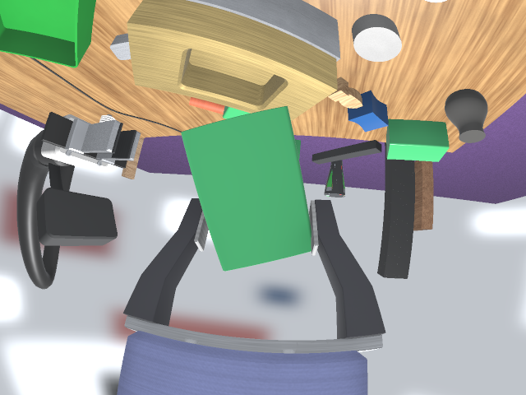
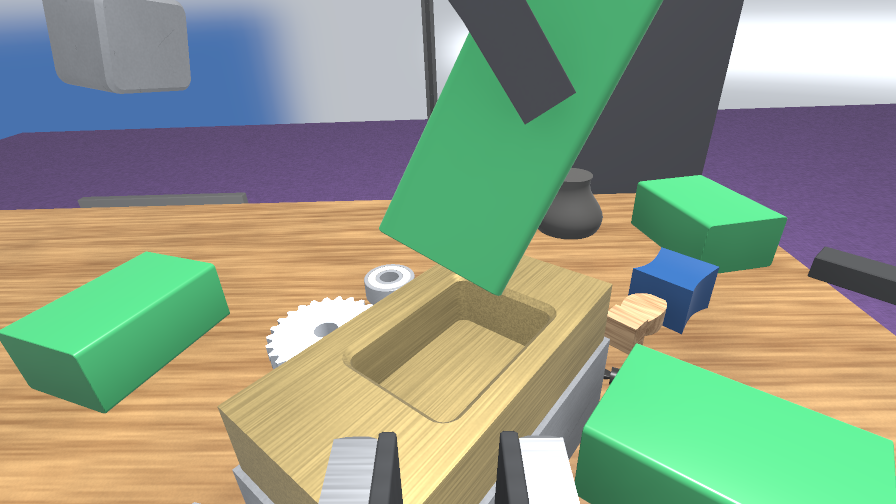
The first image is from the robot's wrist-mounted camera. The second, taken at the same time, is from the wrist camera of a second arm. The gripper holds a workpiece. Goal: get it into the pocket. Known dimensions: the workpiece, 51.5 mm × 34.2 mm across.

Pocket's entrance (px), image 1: [228, 82]
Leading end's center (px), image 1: [235, 120]
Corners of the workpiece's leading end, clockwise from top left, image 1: [179, 132], [288, 105], [278, 113], [195, 133]
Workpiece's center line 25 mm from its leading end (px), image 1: [245, 165]
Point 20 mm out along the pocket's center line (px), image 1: [221, 112]
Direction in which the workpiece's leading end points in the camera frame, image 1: [-0.22, -0.94, -0.27]
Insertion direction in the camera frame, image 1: [0.13, -0.98, 0.14]
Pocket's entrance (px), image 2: [454, 332]
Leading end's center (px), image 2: [458, 248]
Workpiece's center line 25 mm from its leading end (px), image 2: [498, 170]
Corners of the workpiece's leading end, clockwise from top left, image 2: [375, 229], [431, 215], [518, 262], [499, 298]
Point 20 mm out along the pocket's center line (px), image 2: [453, 276]
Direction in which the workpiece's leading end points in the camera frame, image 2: [-0.44, 0.87, 0.22]
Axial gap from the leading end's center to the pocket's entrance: 24.4 mm
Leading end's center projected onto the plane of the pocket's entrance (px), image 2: [460, 315]
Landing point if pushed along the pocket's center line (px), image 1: [242, 83]
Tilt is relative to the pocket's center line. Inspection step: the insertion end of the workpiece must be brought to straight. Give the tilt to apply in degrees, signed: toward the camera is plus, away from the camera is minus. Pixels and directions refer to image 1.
-20°
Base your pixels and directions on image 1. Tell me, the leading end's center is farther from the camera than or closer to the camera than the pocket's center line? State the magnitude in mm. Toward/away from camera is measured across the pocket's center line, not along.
2.2 mm closer
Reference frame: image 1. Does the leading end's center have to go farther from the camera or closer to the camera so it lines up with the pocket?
Farther
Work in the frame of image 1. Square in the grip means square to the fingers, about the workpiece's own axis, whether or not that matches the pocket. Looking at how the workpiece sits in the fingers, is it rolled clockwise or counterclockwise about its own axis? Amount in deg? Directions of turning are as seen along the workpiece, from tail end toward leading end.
9 degrees clockwise
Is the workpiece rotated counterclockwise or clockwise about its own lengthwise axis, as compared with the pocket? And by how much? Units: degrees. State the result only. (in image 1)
21 degrees counterclockwise
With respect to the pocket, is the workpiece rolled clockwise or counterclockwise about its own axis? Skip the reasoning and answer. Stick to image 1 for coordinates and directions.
Counterclockwise
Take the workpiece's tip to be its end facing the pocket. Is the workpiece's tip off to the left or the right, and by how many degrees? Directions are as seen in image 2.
The left, 28°
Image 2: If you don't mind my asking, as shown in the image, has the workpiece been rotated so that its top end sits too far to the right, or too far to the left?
Its top end sits 28° too far to the right.
